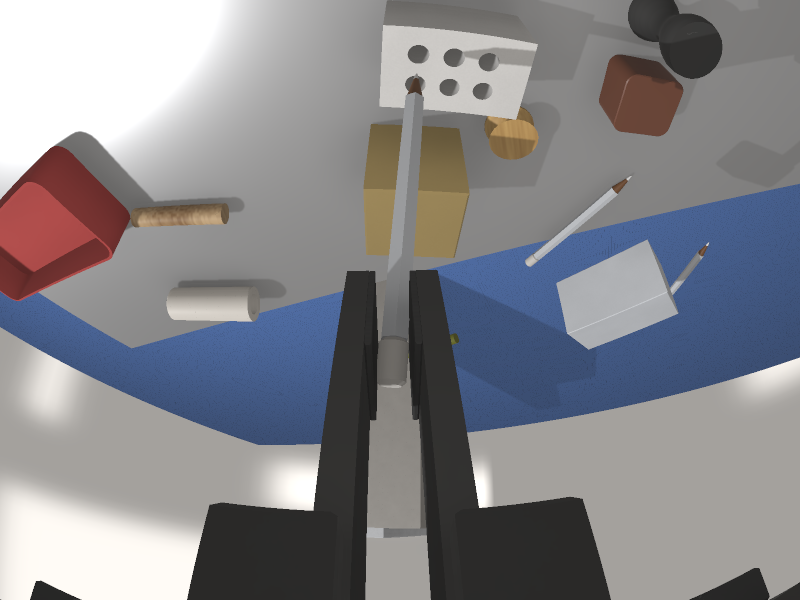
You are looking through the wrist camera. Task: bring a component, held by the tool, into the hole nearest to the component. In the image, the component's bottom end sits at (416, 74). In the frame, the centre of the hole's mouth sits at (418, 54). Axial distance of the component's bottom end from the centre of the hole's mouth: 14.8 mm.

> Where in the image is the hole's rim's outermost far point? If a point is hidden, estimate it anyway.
(419, 63)
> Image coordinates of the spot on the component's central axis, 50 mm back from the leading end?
(408, 173)
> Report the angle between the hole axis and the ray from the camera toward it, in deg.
23°
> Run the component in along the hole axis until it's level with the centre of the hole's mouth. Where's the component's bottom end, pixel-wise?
(415, 58)
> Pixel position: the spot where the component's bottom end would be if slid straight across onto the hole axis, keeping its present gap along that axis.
(419, 69)
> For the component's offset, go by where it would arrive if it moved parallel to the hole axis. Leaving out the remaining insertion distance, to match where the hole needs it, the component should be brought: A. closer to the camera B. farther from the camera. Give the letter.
A
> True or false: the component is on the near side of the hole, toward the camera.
False
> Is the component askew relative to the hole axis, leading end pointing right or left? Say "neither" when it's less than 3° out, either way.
right
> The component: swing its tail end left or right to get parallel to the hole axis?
right
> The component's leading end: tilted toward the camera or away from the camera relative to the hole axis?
toward
